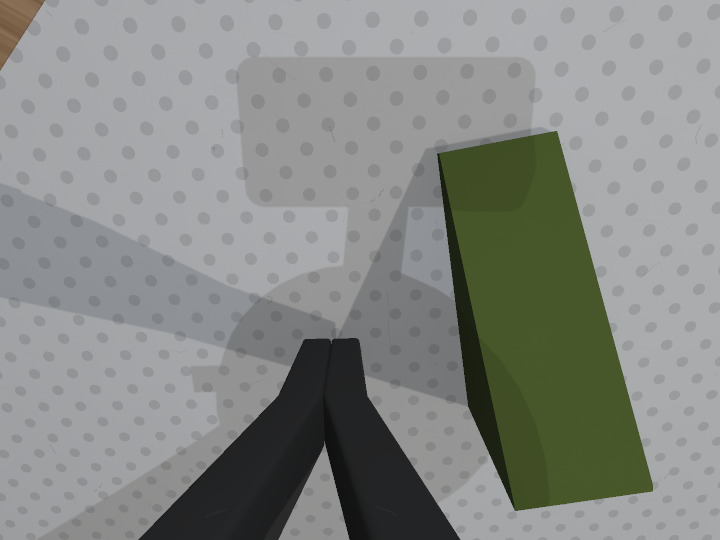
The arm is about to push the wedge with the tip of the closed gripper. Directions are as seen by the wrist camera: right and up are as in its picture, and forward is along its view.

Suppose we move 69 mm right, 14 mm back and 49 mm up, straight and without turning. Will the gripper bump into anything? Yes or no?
Yes

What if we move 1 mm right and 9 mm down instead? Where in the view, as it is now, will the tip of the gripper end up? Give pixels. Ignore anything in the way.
(335, 388)

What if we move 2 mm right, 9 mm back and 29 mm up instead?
(338, 272)

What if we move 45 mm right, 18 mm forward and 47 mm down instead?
(455, 475)

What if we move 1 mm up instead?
(332, 359)
